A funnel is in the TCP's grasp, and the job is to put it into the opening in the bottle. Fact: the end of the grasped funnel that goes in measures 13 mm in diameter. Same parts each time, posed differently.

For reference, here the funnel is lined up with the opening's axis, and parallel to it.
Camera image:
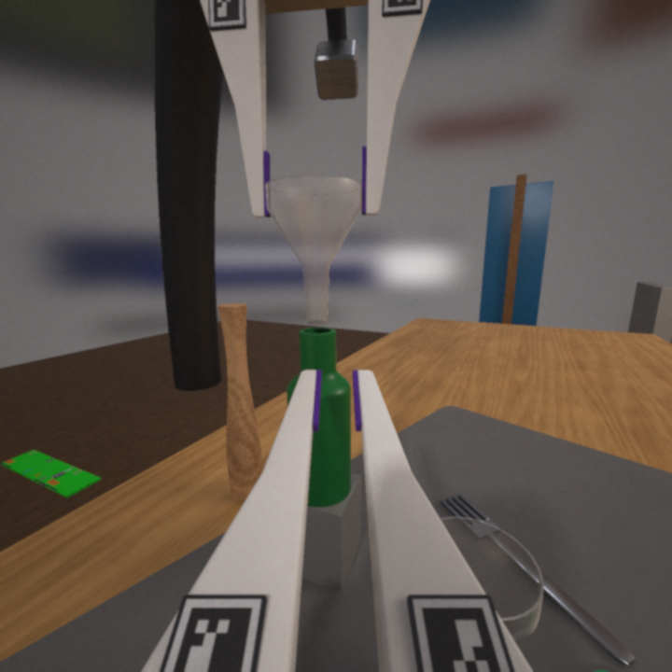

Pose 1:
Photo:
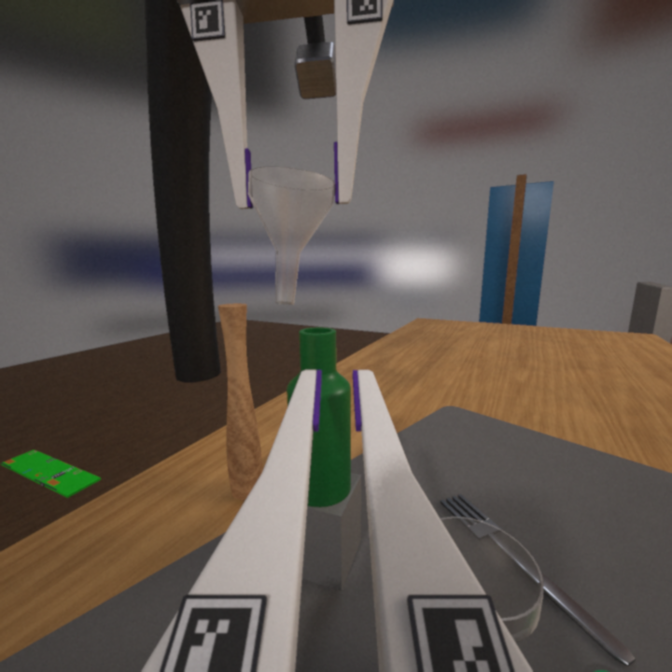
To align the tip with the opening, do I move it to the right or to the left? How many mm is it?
Right, 17 mm

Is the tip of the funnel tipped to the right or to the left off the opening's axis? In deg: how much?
Left, 6.2°

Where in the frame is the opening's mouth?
(317, 330)

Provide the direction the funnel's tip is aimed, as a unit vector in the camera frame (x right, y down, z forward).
[-0.10, 0.98, 0.19]

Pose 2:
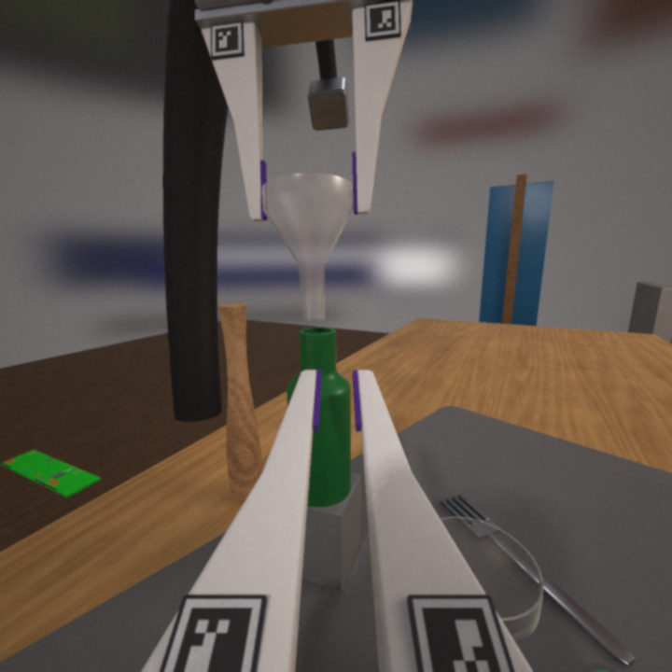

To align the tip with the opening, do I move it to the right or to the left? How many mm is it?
Right, 2 mm

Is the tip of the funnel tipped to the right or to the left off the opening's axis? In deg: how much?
Right, 1.3°

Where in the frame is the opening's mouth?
(317, 330)

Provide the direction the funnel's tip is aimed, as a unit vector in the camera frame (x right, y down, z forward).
[0.04, 0.99, 0.11]

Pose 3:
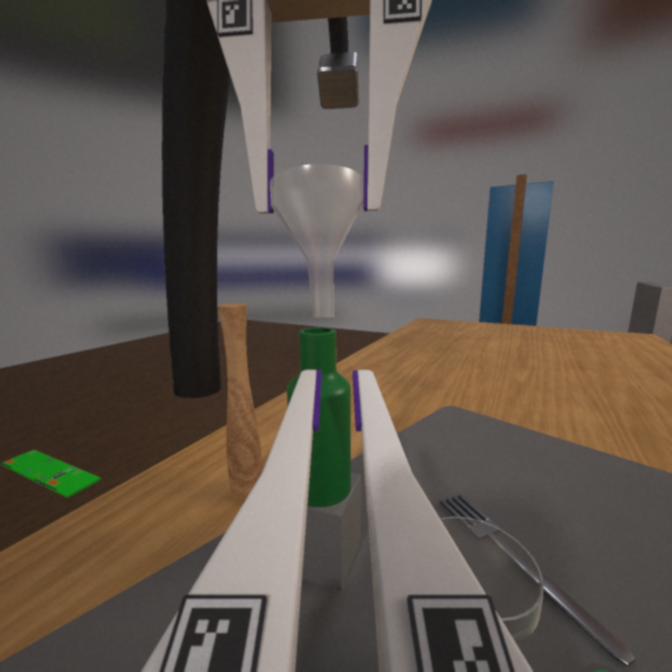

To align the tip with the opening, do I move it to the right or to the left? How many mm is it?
Left, 3 mm

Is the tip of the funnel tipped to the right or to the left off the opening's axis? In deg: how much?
Right, 1.7°

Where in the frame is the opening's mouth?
(317, 330)

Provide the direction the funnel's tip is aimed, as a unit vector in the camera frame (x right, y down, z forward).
[0.05, 1.00, 0.08]

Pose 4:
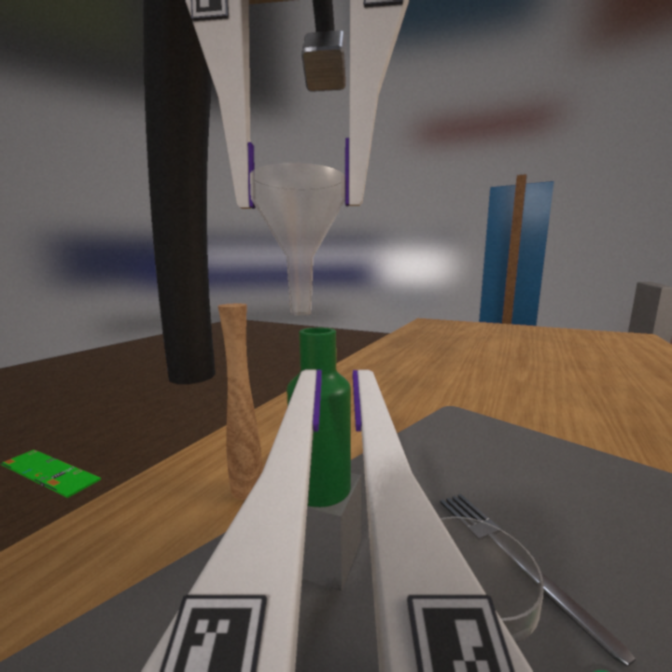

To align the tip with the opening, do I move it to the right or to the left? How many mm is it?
Right, 8 mm

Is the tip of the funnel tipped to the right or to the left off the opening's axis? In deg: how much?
Left, 0.7°

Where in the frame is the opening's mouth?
(317, 330)

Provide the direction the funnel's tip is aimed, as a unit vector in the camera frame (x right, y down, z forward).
[0.00, 0.98, 0.17]

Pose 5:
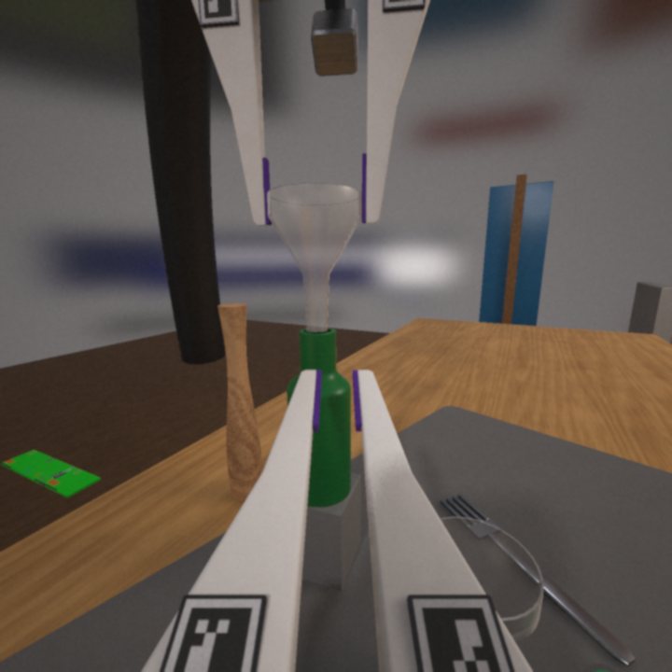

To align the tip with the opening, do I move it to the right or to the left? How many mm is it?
0 mm

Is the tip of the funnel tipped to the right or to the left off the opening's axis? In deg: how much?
Left, 0.5°

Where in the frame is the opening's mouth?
(317, 330)

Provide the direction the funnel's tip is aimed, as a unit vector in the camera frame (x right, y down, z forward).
[0.00, 0.99, 0.17]

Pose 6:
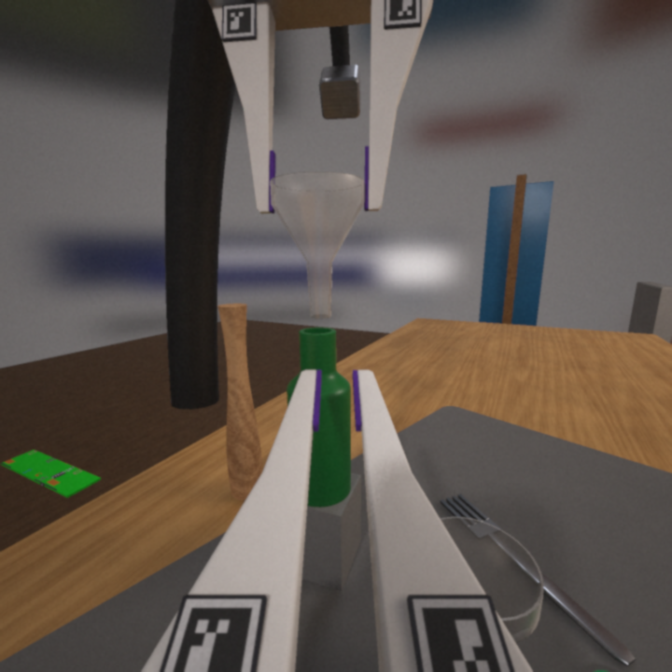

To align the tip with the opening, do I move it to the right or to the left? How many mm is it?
Left, 2 mm

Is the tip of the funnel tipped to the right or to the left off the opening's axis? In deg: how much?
0.0°

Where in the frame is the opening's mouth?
(317, 330)

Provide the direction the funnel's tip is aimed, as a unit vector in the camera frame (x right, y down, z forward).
[0.01, 0.97, 0.23]

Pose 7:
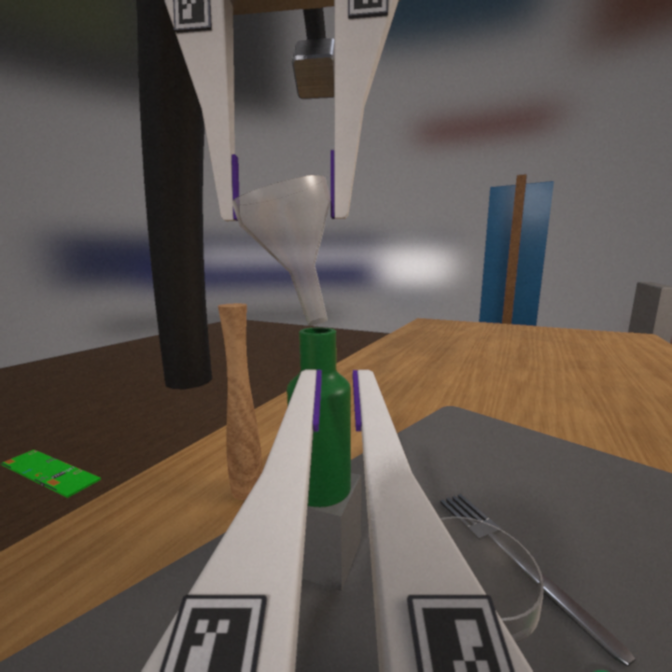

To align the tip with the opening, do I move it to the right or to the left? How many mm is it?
0 mm

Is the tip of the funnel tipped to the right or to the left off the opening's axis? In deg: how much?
Right, 14.8°

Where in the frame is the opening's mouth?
(317, 330)

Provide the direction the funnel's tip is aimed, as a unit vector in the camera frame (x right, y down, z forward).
[0.26, 0.93, 0.27]
